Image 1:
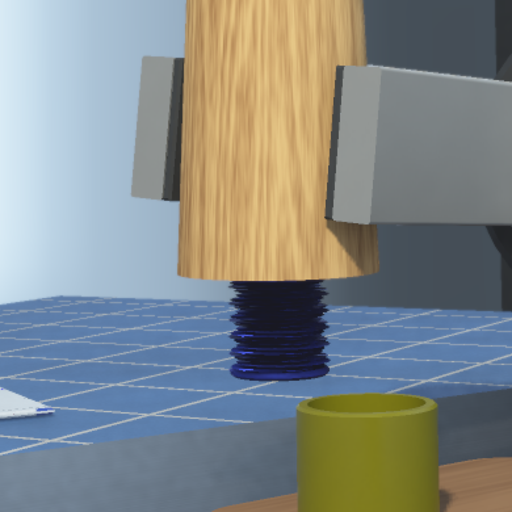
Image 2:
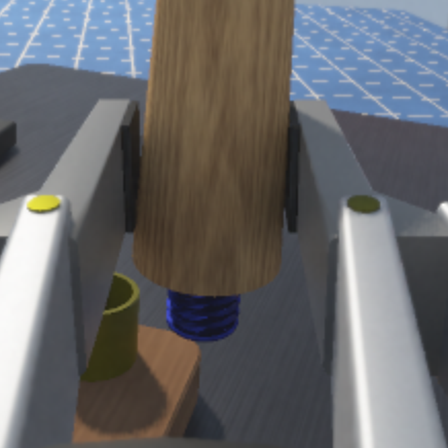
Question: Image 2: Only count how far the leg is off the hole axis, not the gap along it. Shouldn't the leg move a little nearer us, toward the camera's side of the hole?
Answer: No

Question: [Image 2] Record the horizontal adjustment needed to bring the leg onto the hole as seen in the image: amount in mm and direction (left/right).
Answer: 23.7 mm left
